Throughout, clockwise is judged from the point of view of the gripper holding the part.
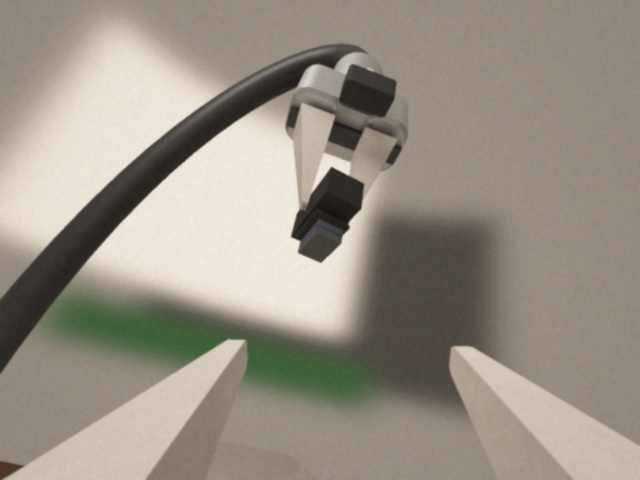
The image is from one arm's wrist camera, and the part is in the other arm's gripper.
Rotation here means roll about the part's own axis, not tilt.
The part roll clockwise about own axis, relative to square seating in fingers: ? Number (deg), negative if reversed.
-11
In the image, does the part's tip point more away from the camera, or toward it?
Toward
